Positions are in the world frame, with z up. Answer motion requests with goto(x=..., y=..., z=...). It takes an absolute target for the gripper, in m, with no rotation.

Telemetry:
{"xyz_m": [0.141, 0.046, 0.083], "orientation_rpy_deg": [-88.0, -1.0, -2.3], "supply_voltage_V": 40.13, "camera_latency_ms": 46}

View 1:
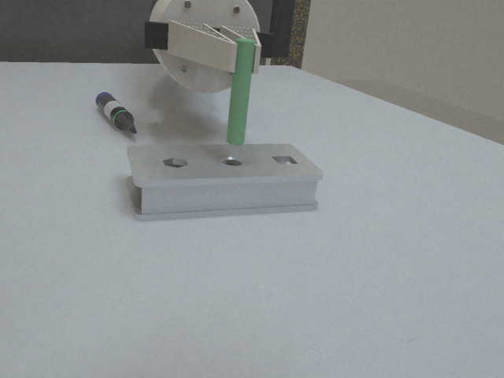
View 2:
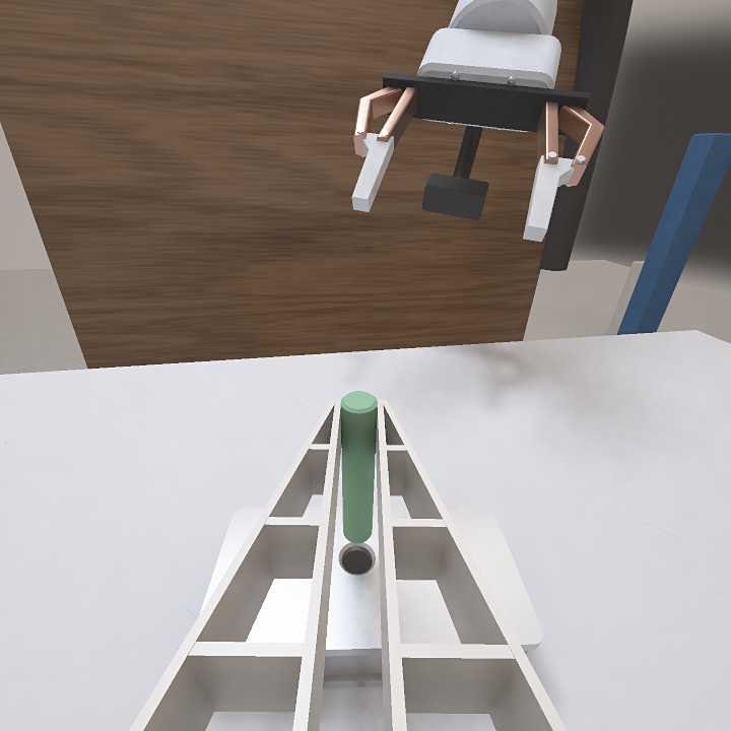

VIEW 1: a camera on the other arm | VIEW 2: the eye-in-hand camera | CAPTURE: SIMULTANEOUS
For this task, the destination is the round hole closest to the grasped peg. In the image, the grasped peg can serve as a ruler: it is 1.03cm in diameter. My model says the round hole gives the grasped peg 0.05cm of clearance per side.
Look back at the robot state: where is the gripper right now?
[0.141, 0.046, 0.083]

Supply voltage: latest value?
40.13 V
